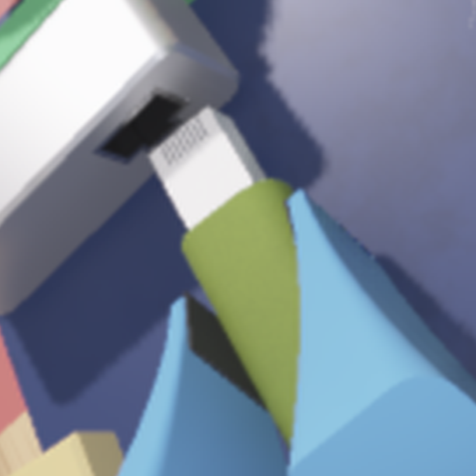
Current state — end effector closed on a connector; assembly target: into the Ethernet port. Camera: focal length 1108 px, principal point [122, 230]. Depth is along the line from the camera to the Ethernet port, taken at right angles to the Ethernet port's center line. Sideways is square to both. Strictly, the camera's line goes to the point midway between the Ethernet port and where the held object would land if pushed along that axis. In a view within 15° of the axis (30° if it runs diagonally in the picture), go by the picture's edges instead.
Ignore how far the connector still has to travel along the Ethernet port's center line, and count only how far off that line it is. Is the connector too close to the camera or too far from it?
Too far
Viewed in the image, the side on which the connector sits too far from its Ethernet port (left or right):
Right
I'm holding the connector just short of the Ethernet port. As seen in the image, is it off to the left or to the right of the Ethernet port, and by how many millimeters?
To the right, 5 mm
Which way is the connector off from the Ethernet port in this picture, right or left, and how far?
Right, 5 mm
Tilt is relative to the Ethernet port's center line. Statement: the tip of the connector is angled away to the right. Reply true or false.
true
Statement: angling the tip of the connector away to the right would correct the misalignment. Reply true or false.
false
